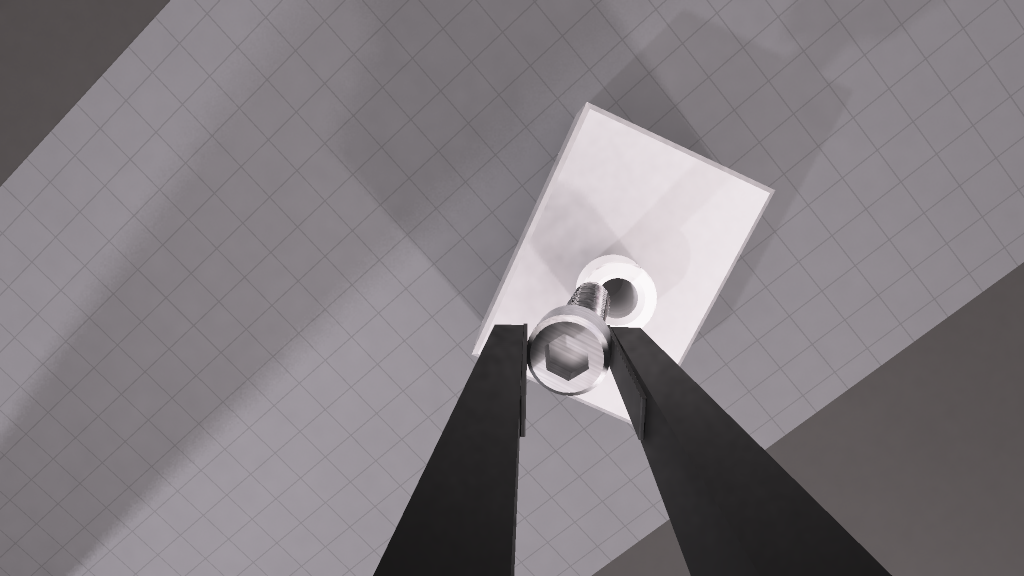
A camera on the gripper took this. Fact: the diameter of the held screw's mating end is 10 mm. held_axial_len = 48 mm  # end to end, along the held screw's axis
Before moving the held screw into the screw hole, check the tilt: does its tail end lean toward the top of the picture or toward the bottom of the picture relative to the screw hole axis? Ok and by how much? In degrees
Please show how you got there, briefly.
Tip at (591, 300)
30 mm back along its center line: (578, 330)
If it were straight, that would be at (606, 332)
The difference has a component of 0.3 px toward the top of the picture
At about 4.57 px/mm, that's 0.3 / 4.57 = 0.1 mm
Its tail end leans asin(0.1 / 30) = 0° that way
Answer: 0°

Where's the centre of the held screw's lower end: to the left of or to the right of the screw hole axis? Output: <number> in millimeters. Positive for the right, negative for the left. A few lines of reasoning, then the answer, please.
Tip at (591, 300), screw hole at (618, 299)
Gap along the axis ≈ 4.5 mm
Pushed straight in, it lands at (589, 296)
Its miss has a component of 28.5 px to the left
Scale that way ≈ 3.73 px/mm
Offset = 28.5 / 3.73 = 7.6 mm
Answer: -7.6

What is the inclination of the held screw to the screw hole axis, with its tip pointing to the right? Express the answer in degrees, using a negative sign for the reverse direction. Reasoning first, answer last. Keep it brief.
Tip at (591, 300)
30 mm back along its center line: (578, 330)
If it were straight, that would be at (606, 332)
The difference has a component of 27.8 px to the left
At about 4.76 px/mm, that's 27.8 / 4.76 = 5.8 mm
Its tail end leans asin(5.8 / 30) = 11° that way, so its tip points to the right
Answer: 11

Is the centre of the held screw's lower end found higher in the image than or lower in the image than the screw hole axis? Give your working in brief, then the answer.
Tip at (591, 300), screw hole at (618, 299)
Gap along the axis ≈ 4.5 mm
Pushed straight in, it lands at (589, 296)
Its miss has a component of 3.3 px toward the top of the picture
Scale that way ≈ 3.63 px/mm
Offset = 3.3 / 3.63 = 0.9 mm
Answer: Higher

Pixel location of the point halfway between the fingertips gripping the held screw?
(566, 339)

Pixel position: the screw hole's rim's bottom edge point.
(617, 319)

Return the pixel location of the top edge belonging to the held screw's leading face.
(591, 282)

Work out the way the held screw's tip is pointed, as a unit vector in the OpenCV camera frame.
[0.23, -0.20, 0.95]

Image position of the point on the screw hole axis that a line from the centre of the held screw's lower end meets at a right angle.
(620, 303)
